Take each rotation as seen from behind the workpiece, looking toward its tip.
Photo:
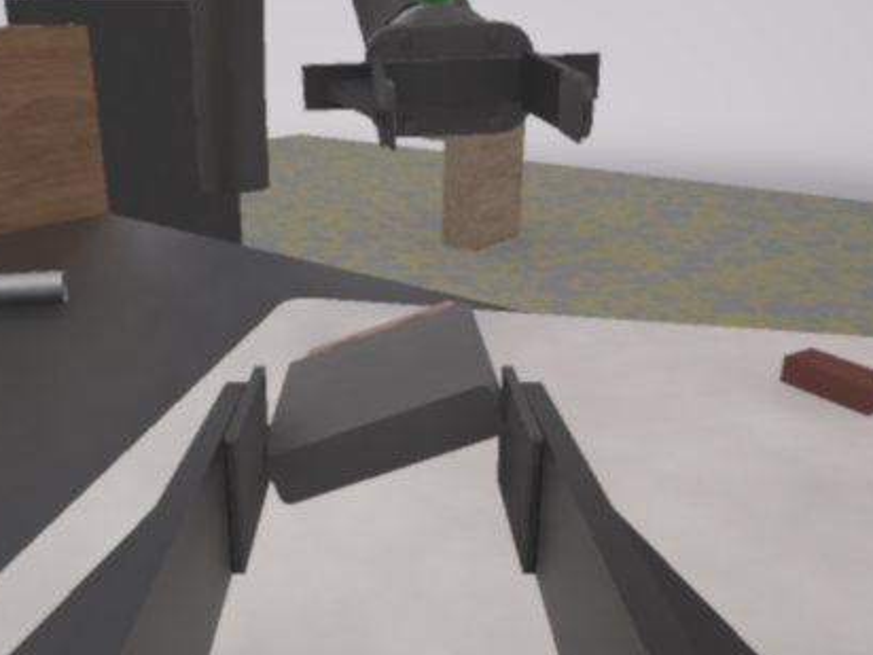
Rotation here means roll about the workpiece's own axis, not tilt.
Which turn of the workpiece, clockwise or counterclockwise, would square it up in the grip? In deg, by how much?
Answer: 20° clockwise
